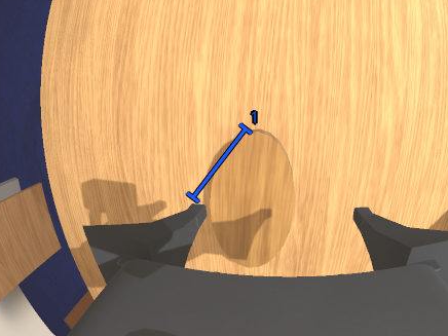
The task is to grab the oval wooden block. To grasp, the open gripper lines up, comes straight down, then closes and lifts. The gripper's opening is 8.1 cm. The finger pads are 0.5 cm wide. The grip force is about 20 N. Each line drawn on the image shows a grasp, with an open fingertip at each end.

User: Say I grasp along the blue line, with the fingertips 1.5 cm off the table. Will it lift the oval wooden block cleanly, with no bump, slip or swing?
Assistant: No.
